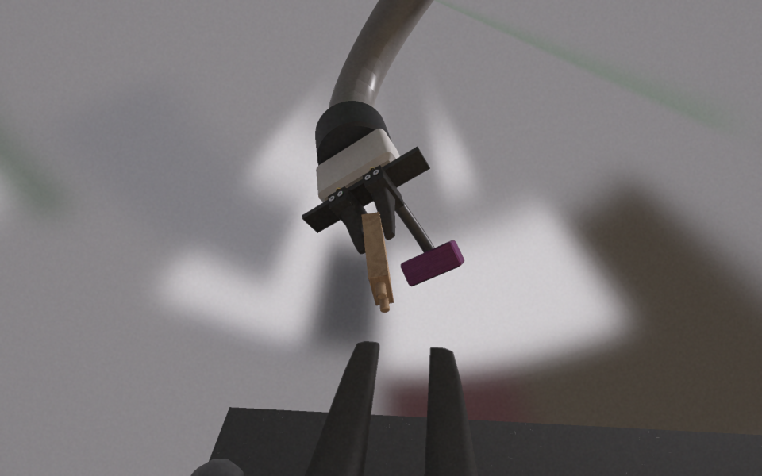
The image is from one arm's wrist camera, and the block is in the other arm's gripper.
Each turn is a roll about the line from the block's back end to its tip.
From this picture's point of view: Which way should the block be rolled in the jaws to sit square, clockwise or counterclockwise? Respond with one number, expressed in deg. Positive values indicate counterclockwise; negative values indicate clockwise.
22
